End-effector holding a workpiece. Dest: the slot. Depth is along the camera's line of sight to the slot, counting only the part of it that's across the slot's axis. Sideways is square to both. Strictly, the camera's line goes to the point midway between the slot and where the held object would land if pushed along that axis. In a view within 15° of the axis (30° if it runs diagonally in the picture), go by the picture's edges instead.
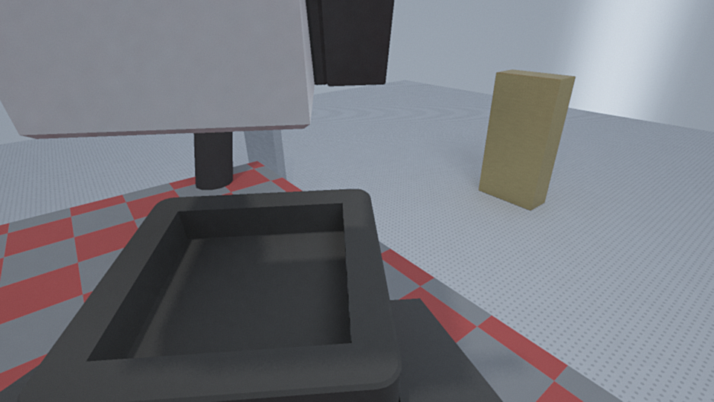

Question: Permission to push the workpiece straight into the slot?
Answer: Yes. It's lined up and straight, so push it straight in.
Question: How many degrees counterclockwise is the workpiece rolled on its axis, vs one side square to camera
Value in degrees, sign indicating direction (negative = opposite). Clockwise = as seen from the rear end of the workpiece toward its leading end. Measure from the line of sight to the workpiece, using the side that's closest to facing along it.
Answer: -19
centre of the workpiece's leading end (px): (208, 95)
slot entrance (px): (245, 262)
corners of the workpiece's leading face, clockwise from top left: (36, 139), (147, 73), (312, 68), (303, 128)
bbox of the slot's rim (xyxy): [85, 202, 351, 361]
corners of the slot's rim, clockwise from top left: (177, 211), (342, 202), (351, 343), (85, 361)
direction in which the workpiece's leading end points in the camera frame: [0.01, 0.84, 0.54]
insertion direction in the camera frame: [0.02, 0.84, 0.54]
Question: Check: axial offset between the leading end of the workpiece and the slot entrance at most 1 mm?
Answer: no
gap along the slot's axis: 23.7 mm
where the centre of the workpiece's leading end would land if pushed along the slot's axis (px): (250, 273)
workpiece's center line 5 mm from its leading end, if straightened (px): (195, 39)
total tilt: 0 deg
